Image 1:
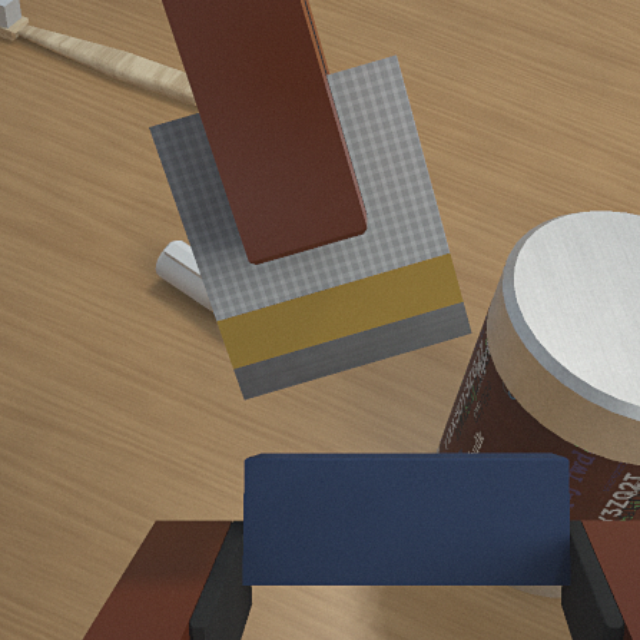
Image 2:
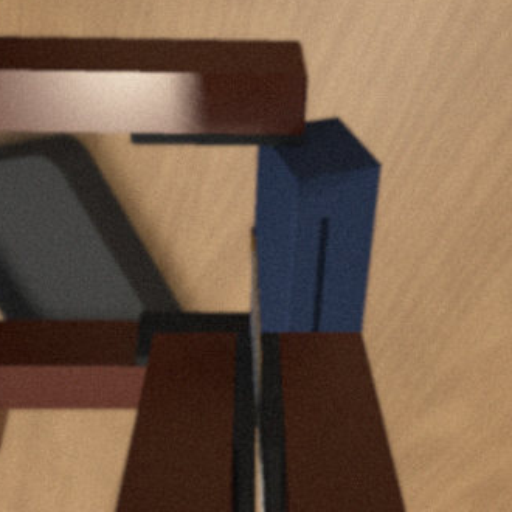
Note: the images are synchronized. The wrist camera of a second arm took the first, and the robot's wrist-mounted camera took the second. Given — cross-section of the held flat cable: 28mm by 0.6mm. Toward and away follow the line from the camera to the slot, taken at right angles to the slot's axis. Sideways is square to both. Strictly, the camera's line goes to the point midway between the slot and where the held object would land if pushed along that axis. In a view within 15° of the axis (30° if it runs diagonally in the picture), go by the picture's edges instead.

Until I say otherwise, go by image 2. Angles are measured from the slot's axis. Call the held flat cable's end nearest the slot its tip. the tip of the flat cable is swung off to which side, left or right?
right

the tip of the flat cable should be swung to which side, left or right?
left

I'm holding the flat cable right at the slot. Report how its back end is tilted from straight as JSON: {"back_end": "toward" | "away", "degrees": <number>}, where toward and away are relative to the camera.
{"back_end": "toward", "degrees": 23.6}

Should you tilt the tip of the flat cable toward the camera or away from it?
toward

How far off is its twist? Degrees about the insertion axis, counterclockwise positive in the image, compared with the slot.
+2.0

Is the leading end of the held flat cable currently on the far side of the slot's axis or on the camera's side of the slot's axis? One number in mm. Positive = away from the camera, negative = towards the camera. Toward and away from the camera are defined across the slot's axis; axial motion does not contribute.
-13

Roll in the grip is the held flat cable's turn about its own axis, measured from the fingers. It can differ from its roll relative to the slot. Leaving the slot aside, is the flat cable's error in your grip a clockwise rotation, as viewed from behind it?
No

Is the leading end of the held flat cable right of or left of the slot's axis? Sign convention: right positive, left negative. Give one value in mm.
-10

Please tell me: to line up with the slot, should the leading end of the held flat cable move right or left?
Right

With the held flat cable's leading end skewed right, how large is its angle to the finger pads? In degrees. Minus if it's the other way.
0.0
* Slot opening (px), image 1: (416, 455)
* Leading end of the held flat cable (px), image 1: (358, 366)
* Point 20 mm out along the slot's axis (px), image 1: (416, 306)
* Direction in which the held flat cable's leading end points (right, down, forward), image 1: [0.27, 0.92, 0.28]
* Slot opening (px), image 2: (319, 294)
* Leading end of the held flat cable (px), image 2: (257, 322)
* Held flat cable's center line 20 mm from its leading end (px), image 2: (258, 390)
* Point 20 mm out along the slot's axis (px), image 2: (376, 380)
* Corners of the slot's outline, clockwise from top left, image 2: (322, 218), (330, 217), (317, 364), (310, 365)
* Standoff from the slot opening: 11 mm
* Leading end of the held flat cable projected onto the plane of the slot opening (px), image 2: (231, 274)
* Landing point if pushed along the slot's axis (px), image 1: (357, 462)
